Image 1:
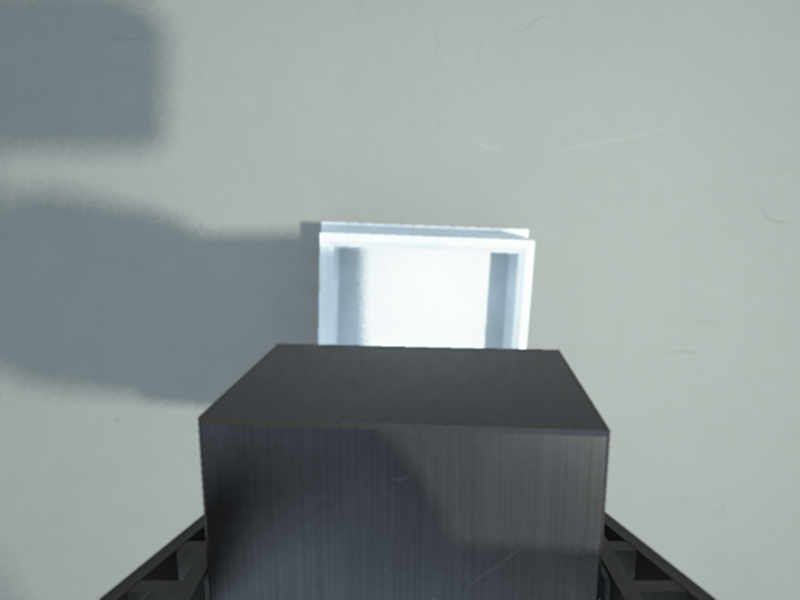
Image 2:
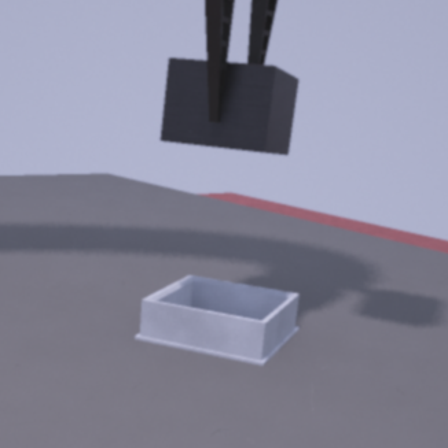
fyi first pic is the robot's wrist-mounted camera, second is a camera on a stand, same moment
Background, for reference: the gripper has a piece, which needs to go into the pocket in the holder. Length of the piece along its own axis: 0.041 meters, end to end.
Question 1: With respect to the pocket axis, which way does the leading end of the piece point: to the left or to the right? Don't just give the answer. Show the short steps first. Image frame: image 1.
Leading end at (415, 476)
30 mm back along its center line: (404, 564)
If it were straight, that would be at (420, 566)
The difference has a component of 15.9 px to the left
At about 6.43 px/mm, that's 15.9 / 6.43 = 2.5 mm
Its rear end leans asin(2.5 / 30) = 5° that way, so its leading end points to the right
Final answer: Right
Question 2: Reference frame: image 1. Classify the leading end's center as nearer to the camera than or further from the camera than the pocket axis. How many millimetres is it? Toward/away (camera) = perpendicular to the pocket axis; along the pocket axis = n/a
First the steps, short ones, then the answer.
Image 1: leading end at (415, 476), pocket at (422, 340)
Image 2: leading end at (226, 148), pocket at (223, 296)
Let g be the gap along the axis, d the offset away from image 1's camera, and s the offset to the right in image 1
s ≈ -4.9 mm
In image 1 it looks 26.8 mm out along the axis: 0.26 g + 0.97 d + 0.05 s = 26.8
In image 2 it looks 77.8 mm out along the axis: 0.97 g + 0.05 d - 0.25 s = 77.8
Solving: g = 78.6 mm, d = 6.8 mm
Final answer: 6.8 mm further
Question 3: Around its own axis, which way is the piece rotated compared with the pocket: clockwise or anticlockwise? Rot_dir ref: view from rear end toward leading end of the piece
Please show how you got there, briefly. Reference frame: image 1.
Across its leading end, its midline runs from (286, 471) to (549, 481)
Matched to the pocket, that would run from (286, 466) to (548, 485)
So it's rolled about 2° anticlockwise
Final answer: Anticlockwise
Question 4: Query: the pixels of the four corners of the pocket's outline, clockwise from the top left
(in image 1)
(333, 246), (520, 253), (506, 429), (330, 423)
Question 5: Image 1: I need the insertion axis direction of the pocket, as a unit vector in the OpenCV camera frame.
[0.00, -0.19, 0.98]
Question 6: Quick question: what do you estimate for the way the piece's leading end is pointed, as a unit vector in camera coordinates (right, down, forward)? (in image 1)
[0.08, -0.18, 0.98]
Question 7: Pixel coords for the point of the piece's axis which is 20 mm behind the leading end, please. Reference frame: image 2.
(231, 109)
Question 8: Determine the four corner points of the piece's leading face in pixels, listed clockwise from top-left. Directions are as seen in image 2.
(161, 141), (195, 144), (287, 155), (263, 152)
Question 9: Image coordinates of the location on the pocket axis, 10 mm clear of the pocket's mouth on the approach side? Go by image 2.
(225, 279)
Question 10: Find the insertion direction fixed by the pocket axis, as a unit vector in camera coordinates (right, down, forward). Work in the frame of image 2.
[-0.08, 0.95, 0.30]
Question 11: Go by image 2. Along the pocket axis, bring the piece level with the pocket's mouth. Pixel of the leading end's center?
(213, 292)
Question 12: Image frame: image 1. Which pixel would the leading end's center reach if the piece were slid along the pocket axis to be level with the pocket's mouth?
(409, 362)
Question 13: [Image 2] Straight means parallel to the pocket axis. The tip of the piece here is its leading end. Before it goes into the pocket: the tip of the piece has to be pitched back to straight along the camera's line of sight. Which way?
Away from the lens
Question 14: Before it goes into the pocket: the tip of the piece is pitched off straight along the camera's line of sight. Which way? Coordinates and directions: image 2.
Toward the lens
